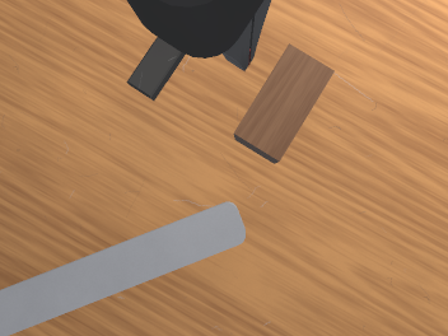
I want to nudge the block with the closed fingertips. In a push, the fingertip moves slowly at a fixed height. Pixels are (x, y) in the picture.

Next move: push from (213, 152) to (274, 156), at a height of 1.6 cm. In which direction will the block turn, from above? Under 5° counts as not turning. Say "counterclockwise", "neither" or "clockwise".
counterclockwise
